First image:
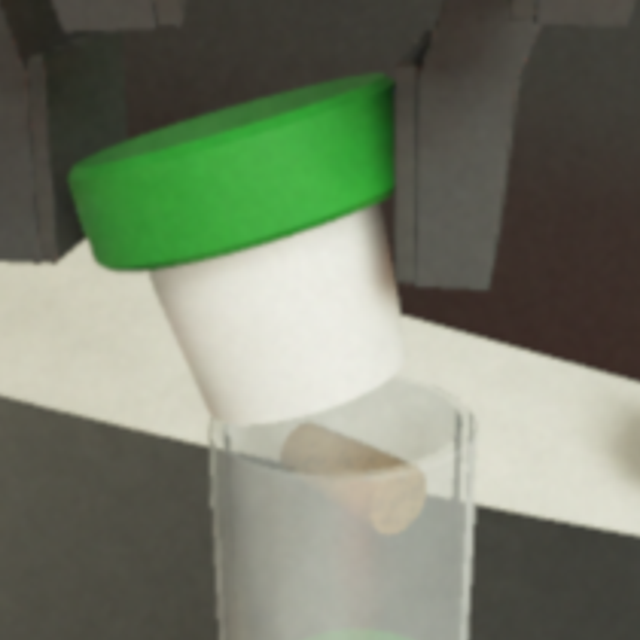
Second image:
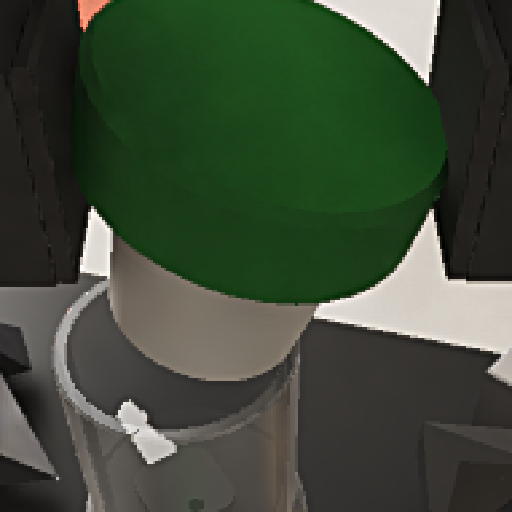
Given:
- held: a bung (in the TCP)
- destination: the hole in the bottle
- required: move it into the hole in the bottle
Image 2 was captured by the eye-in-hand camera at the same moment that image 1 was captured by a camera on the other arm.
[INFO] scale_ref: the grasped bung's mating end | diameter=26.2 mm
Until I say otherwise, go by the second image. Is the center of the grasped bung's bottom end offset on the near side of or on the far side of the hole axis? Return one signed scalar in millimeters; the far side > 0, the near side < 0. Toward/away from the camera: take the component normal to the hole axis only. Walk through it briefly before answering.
The second image: bottom at [205, 305], hole at [176, 342]
The first image: bottom at [307, 381], hole at [343, 418]
Let g be the gap along the axis, d the offset away from the second image's camera, and s the offset to the right in the second image
s ≈ 4.0 mm
In the second image it looks 4.0 mm out along the axis: 0.68 g + 0.73 d - 0.02 s = 4.0
In the first image it looks 4.2 mm out along the axis: 0.92 g - 0.4 d + 0.03 s = 4.2
Solving: g = 4.9 mm, d = 1.0 mm
So: 1.0
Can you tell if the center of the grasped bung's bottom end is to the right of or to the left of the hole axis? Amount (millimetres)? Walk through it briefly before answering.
Bottom at [205, 305], hole at [176, 342]
Gap along the axis ≈ 5.0 mm
Pushed straight in, it lands at [207, 333]
Its miss has a component of 32.3 px right
Scale that way ≈ 8.1 px/mm
Offset = 32.3 / 8.1 = 4.0 mm
So: right, 4.0 mm
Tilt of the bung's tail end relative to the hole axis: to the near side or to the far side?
near side
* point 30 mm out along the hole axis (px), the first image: [343, 159]
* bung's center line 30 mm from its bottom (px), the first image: [229, 123]
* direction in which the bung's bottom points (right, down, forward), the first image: [0.27, 0.94, 0.19]
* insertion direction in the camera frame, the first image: [0.00, 0.97, 0.26]
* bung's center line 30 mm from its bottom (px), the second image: [276, 88]
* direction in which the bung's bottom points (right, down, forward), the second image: [-0.28, 0.56, 0.78]
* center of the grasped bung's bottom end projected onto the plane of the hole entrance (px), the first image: [307, 421]
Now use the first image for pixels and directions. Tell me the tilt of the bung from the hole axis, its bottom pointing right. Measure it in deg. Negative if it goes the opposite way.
16
